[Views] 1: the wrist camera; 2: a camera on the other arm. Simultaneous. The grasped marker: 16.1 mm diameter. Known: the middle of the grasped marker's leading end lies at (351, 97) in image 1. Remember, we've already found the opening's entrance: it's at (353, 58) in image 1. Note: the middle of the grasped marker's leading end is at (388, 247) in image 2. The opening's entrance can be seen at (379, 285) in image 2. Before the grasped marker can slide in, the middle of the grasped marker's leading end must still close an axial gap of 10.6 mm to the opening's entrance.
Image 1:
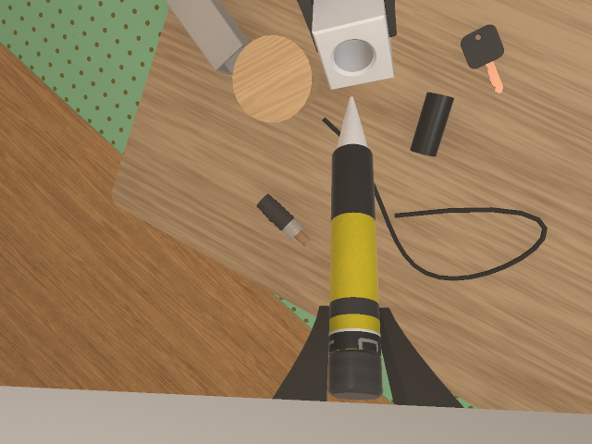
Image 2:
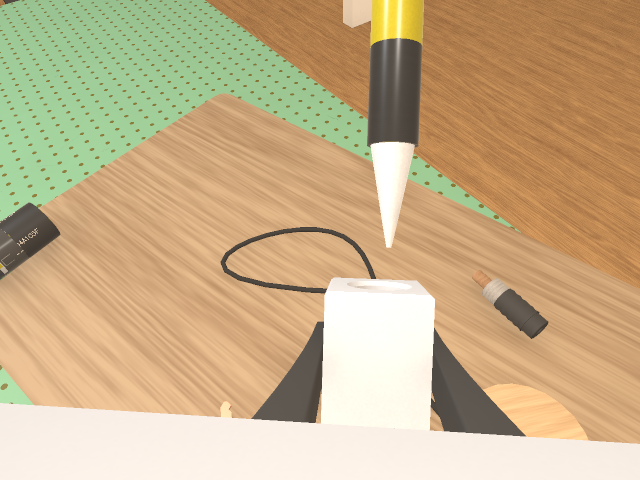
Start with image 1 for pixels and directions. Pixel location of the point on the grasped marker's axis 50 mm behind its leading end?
(352, 195)

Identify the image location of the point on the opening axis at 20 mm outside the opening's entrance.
(353, 93)

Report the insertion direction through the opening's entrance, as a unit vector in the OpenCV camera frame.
[0.05, -0.87, 0.49]

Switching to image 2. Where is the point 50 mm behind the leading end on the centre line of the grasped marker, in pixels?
(394, 88)

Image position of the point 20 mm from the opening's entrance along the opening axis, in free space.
(381, 217)

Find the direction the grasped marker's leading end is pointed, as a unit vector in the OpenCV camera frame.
[-0.03, 1.00, 0.04]

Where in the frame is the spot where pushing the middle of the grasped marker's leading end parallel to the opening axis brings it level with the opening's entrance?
(387, 280)

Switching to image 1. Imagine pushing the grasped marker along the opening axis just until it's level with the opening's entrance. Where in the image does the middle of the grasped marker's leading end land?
(351, 80)

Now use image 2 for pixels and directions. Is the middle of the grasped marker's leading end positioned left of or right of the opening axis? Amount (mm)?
right, 2.5 mm

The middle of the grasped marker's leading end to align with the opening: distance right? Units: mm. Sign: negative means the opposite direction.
-2.5

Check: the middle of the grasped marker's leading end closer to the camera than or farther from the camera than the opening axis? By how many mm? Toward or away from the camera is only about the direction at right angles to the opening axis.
farther, 11.5 mm

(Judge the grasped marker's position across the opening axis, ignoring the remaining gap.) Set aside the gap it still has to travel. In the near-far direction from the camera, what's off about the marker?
It's too far from the camera.
